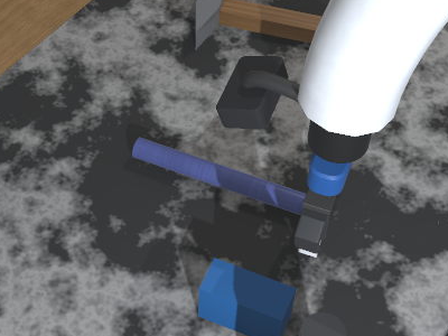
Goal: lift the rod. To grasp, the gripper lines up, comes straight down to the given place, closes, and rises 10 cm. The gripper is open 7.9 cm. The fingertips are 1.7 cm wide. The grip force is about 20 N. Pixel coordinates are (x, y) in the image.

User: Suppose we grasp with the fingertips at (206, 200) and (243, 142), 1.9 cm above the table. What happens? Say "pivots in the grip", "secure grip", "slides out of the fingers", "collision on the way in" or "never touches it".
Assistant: slides out of the fingers
